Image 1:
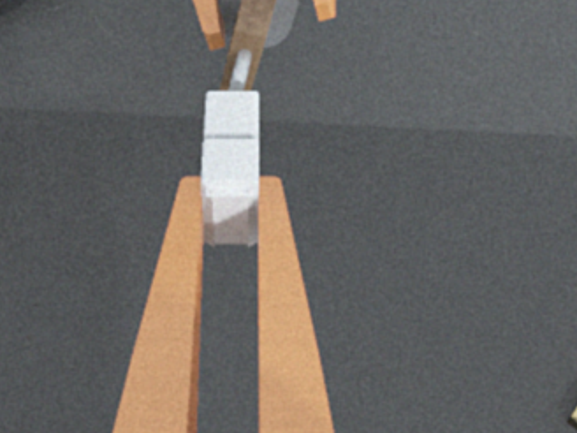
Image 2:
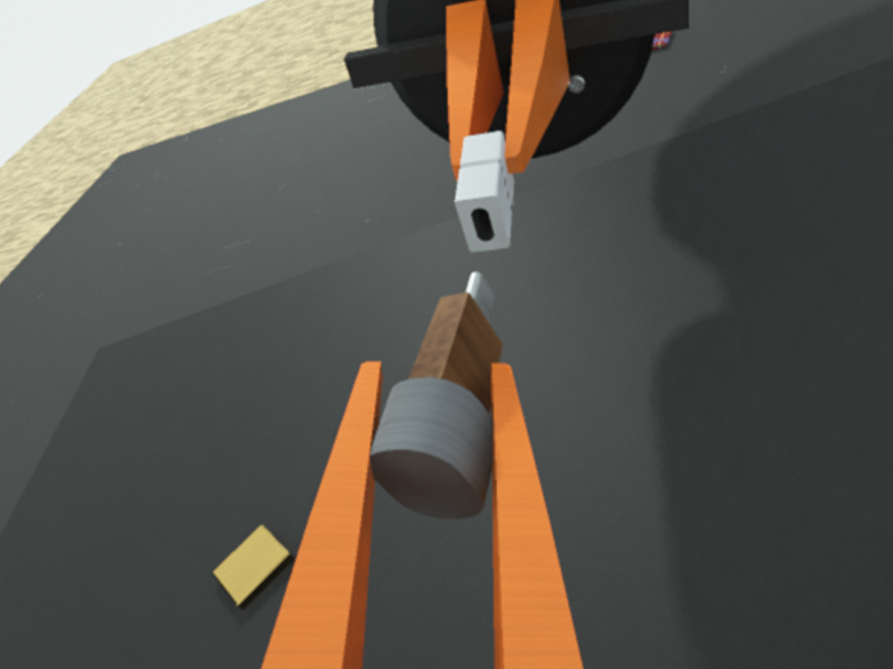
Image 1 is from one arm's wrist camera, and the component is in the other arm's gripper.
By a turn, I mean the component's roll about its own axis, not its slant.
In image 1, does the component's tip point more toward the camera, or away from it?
Toward
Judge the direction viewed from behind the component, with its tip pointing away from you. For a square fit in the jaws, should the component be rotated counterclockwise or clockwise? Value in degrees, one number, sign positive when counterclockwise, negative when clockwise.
-28
